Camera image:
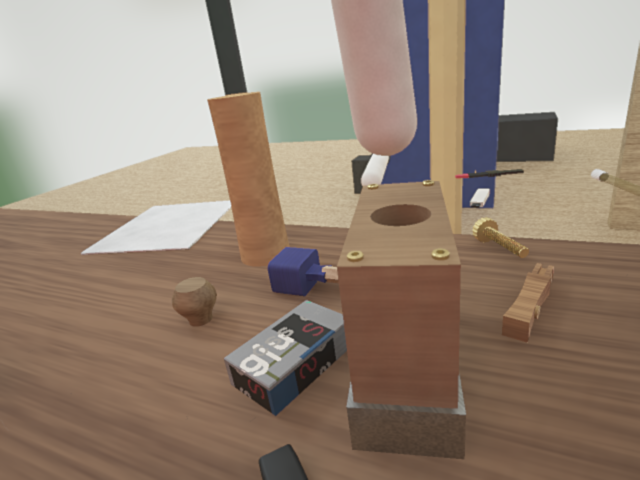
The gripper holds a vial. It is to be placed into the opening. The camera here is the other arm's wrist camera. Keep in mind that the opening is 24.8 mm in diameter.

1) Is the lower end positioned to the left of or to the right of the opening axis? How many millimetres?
Left, 2.9 mm
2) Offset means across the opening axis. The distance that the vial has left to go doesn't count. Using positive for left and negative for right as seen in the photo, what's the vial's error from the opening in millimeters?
+2.9 mm
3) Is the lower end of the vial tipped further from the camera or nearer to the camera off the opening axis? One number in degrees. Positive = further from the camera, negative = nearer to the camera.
-1
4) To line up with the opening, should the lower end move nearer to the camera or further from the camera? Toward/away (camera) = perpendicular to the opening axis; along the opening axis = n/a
Further
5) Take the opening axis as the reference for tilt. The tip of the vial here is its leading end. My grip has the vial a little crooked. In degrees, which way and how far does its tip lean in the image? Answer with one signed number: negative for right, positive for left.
-5°
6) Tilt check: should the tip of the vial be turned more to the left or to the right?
left
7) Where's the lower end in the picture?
(389, 154)
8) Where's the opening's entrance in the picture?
(400, 214)
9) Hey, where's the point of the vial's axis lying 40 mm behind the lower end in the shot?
(372, 39)
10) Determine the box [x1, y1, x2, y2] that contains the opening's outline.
[370, 204, 431, 226]
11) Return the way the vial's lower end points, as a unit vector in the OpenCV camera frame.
[0.21, 0.91, 0.36]
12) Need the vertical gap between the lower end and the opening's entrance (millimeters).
26.1 mm
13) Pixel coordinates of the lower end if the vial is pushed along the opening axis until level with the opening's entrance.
(393, 218)
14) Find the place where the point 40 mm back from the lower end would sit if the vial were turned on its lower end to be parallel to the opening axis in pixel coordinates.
(383, 37)
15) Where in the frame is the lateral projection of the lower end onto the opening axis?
(397, 151)
